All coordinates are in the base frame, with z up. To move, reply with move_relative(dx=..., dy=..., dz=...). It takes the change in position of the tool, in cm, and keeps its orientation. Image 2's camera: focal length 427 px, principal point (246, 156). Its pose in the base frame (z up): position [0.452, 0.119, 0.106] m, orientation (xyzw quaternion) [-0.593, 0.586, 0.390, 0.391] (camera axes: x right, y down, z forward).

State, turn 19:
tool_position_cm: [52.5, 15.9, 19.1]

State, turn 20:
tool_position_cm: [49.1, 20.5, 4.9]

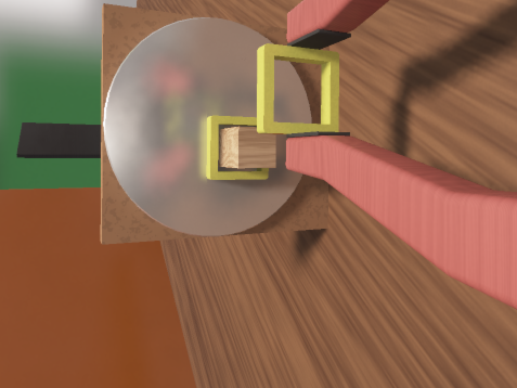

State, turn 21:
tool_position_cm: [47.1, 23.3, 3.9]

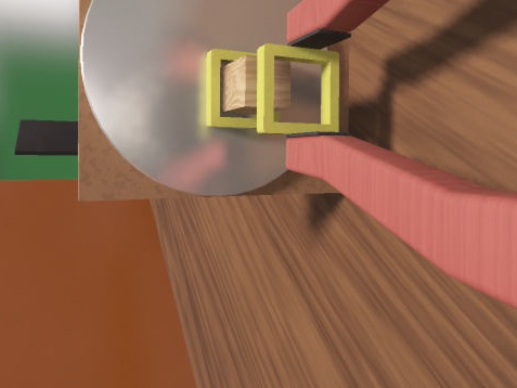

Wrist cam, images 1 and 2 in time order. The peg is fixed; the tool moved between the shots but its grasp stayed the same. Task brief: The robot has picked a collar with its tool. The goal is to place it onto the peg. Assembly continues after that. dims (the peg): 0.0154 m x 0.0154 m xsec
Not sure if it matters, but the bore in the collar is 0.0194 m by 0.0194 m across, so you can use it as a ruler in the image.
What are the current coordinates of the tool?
[47.1, 23.3, 3.9]
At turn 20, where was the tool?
[49.1, 20.5, 4.9]
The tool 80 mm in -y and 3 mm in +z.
move_relative(dx=0.0, dy=-8.0, dz=0.3)
